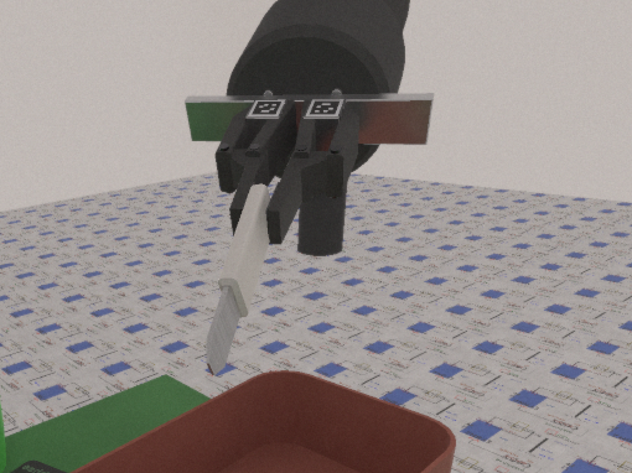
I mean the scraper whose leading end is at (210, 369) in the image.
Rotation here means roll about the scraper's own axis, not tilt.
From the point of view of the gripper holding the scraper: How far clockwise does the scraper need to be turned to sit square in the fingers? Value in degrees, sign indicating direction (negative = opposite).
-9
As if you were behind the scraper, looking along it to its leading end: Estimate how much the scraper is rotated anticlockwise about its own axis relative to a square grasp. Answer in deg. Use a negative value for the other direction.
-9
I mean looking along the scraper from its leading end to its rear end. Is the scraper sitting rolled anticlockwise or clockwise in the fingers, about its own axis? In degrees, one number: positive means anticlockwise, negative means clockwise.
9
